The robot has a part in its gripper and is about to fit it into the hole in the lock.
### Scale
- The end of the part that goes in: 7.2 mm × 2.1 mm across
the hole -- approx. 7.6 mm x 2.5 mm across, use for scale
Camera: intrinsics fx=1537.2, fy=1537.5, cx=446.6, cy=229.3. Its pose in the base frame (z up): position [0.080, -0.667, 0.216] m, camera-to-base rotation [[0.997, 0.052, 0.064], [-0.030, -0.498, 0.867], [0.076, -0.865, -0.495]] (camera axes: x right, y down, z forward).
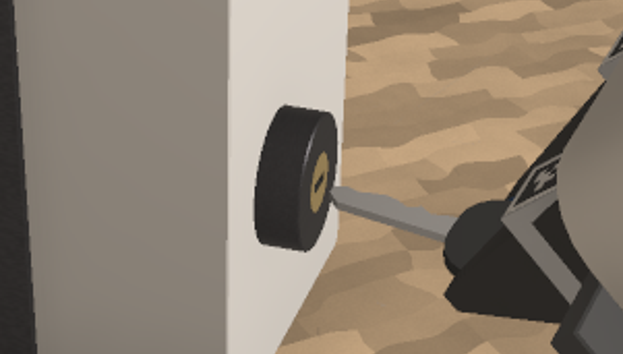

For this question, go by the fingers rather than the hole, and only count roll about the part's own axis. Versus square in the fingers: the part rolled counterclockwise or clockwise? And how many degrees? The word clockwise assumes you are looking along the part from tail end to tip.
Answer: Unclear from this view: probably between 17° clockwise and 13° counterclockwise. I'd look again from closer, or from another side.
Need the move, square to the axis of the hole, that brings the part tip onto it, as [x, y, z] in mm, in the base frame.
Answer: [-0.8, -3.1, 3.8]
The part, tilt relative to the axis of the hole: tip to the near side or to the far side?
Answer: far side
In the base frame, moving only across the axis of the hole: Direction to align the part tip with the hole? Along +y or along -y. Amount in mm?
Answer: 3.1 mm -y
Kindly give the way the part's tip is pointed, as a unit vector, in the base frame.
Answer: [-0.91, 0.40, 0.04]
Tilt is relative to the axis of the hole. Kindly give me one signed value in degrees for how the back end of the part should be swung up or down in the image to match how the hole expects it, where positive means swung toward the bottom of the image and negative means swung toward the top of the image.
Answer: -7°
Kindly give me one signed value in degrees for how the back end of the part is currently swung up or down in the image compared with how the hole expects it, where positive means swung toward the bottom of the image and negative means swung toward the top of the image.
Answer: +7°
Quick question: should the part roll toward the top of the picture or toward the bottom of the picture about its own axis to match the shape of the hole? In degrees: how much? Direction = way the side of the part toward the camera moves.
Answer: Unclear from this view: somewhere between 14° up and 16° down. A closer look or another angle would help.
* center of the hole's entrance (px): (319, 182)
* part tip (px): (331, 192)
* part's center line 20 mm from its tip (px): (414, 218)
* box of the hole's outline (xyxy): [314, 169, 324, 195]
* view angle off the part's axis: 70°
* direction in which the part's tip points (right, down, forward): [-0.92, -0.28, 0.27]
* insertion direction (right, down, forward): [-0.98, -0.17, 0.14]
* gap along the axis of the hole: 2.1 mm
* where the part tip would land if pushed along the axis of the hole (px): (322, 191)
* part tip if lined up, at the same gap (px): (328, 183)
